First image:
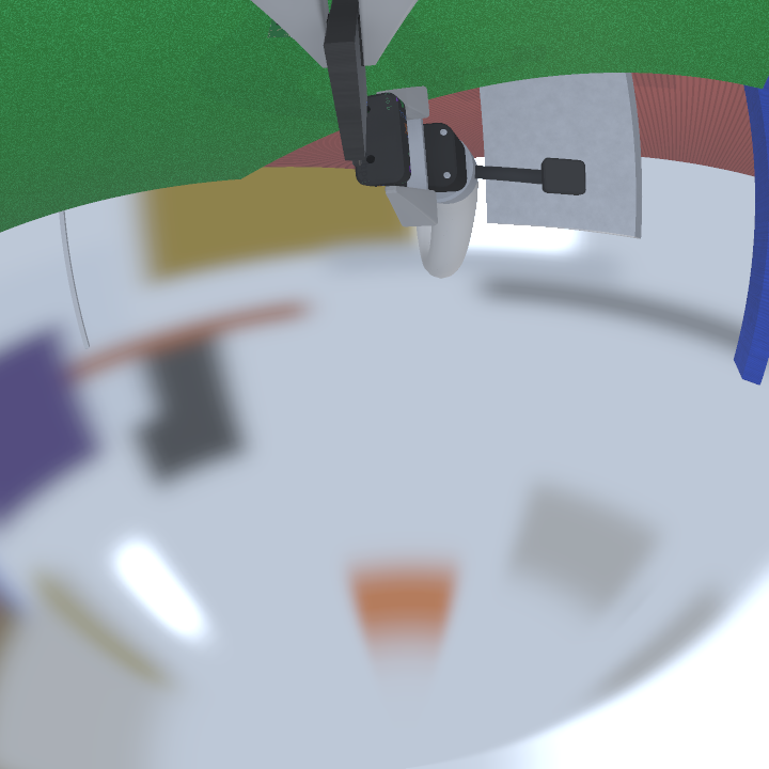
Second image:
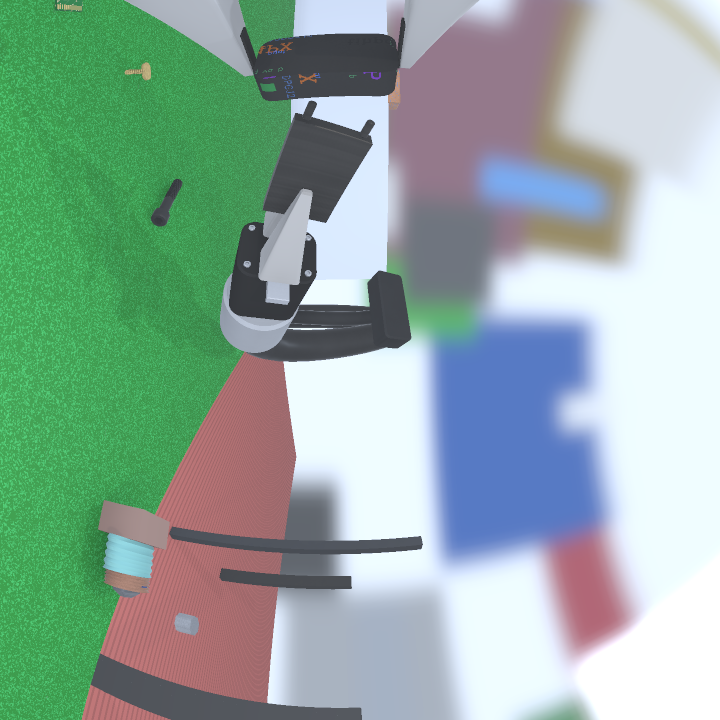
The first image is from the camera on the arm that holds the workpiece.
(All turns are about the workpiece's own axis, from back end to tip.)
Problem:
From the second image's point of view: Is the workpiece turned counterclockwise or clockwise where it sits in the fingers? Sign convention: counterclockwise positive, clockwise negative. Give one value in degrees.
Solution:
0

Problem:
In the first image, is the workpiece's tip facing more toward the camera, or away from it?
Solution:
Away
